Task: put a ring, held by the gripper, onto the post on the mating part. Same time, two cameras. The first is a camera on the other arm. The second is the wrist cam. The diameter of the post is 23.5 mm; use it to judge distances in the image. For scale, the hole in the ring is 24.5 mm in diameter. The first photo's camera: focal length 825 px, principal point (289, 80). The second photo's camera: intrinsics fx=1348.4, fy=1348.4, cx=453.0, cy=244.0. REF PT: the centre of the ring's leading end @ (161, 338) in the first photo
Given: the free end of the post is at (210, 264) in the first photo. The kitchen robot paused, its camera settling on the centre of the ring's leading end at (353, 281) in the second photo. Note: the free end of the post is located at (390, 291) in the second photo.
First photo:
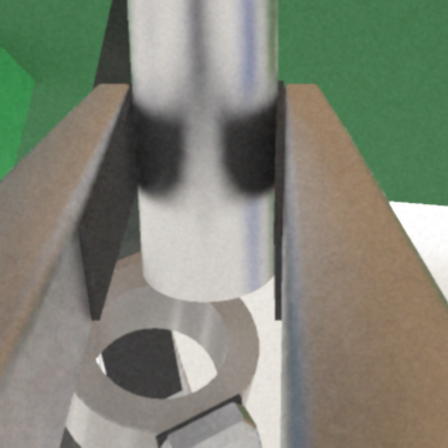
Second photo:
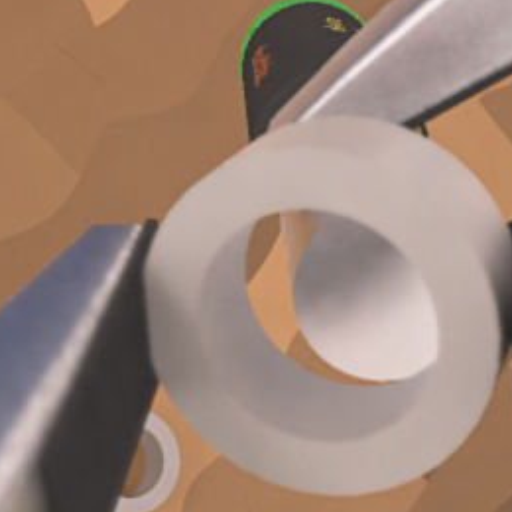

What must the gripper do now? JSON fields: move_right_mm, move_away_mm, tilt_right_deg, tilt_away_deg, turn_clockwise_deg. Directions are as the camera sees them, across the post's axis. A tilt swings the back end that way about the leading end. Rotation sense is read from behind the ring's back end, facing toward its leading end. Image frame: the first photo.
{"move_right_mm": 9.2, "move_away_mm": -2.5, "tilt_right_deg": 8, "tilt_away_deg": -20, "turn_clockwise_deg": 0}
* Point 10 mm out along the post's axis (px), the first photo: (212, 313)
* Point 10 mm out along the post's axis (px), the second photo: (401, 322)
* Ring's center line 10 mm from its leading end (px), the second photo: (326, 315)
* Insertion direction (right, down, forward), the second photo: [-0.17, -0.31, 0.93]
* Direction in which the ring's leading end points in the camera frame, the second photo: [0.20, -0.31, 0.93]
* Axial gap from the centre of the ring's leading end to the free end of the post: 16 mm
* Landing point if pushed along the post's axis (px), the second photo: (340, 234)
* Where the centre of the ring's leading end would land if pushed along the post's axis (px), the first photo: (157, 260)
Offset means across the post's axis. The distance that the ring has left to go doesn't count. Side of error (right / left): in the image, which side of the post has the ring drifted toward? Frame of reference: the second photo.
Left
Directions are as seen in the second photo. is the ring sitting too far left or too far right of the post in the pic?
too far left
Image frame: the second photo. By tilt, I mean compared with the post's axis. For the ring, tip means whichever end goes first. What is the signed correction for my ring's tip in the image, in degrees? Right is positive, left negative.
-20°
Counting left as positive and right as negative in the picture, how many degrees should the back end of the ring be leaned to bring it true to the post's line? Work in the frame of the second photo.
-20°
